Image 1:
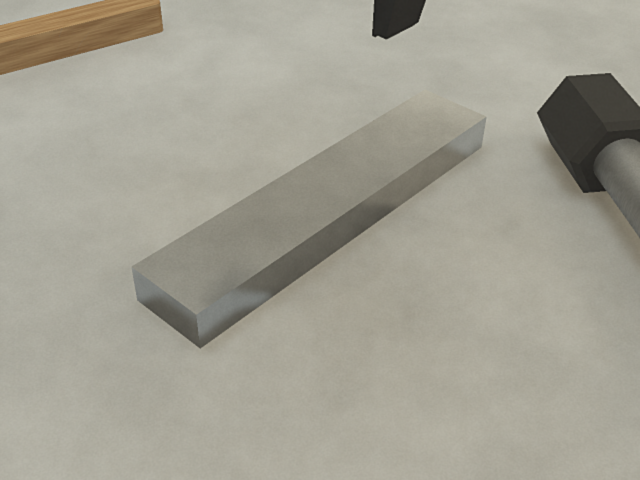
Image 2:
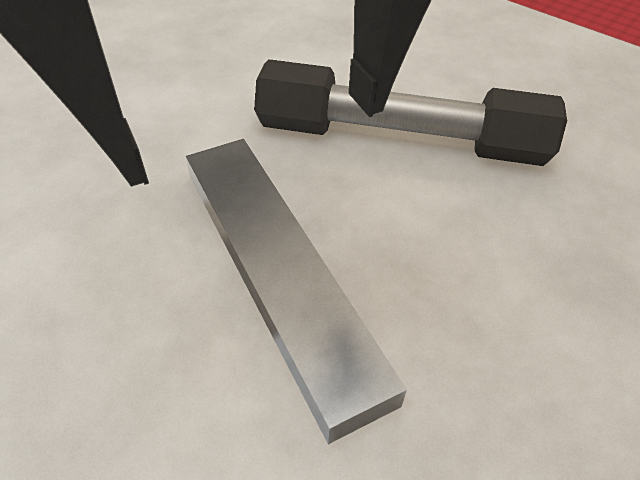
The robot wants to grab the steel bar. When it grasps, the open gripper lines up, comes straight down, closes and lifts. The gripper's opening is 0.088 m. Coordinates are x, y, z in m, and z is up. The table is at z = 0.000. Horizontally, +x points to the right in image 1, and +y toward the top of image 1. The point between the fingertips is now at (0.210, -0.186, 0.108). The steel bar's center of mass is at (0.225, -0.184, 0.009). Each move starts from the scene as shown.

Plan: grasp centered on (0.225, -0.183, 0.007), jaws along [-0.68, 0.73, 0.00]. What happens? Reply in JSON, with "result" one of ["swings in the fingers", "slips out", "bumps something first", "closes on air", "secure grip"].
{"result": "secure grip"}

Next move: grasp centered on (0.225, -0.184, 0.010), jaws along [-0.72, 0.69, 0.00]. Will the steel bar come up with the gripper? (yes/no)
yes

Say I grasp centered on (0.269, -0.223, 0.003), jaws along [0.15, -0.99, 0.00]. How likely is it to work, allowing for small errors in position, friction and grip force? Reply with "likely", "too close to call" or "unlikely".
unlikely

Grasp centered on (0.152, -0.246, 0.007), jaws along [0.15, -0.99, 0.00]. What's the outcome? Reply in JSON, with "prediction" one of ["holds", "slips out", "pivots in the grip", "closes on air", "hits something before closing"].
{"prediction": "slips out"}

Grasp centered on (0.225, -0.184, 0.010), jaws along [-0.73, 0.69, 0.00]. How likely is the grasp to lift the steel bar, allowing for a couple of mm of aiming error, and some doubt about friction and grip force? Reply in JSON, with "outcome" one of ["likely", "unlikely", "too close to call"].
{"outcome": "likely"}

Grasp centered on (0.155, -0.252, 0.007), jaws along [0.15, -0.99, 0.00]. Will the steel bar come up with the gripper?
No

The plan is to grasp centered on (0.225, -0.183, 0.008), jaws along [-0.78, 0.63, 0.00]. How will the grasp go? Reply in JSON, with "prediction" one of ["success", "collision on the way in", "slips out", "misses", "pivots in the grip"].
{"prediction": "success"}

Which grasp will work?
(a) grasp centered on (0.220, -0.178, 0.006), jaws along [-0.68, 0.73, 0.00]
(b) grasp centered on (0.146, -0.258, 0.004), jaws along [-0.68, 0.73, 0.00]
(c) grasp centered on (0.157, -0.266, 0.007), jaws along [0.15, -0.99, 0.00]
(a)

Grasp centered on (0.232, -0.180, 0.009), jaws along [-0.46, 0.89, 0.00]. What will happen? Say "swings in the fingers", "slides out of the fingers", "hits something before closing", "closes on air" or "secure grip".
swings in the fingers
